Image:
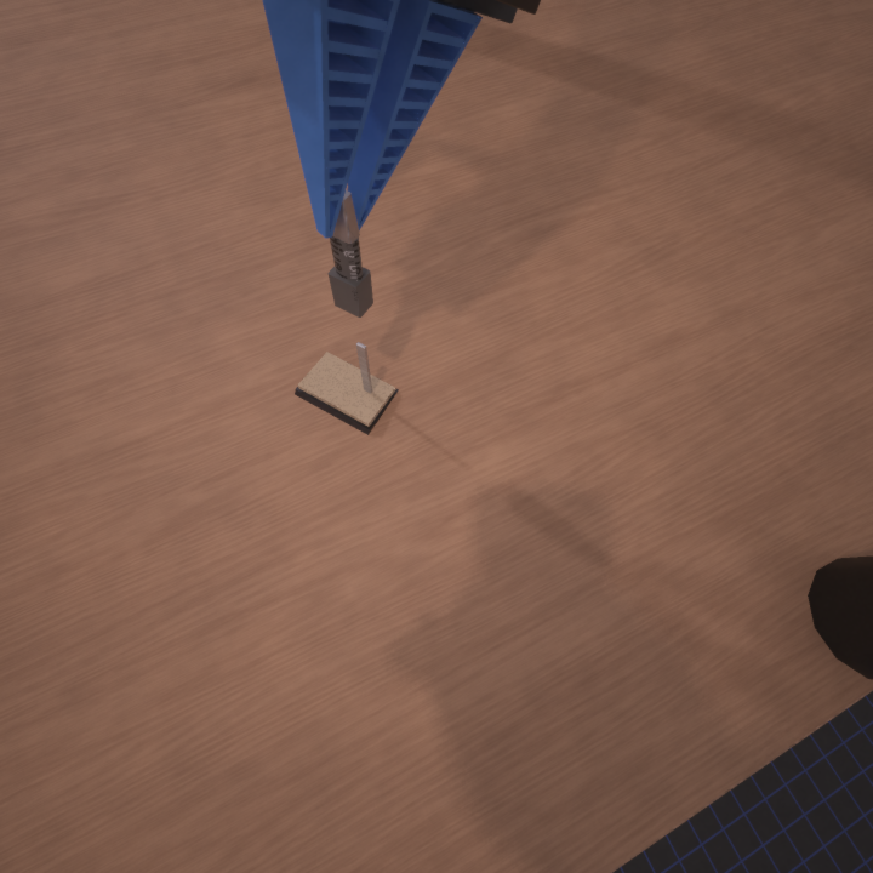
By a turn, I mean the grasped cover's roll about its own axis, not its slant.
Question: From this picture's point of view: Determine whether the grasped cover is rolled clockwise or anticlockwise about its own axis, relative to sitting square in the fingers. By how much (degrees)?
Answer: Anticlockwise, 12.6°

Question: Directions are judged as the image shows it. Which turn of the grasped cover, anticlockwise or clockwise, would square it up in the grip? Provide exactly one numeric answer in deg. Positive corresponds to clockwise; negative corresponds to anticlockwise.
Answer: 12.6

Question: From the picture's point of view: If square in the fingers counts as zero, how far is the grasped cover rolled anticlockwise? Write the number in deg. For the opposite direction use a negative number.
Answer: 12.6
